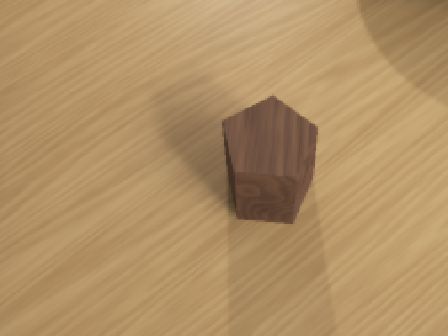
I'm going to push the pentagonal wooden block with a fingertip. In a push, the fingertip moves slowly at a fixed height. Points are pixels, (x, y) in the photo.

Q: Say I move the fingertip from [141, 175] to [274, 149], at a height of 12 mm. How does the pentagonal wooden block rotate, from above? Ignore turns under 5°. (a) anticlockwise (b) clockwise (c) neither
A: b
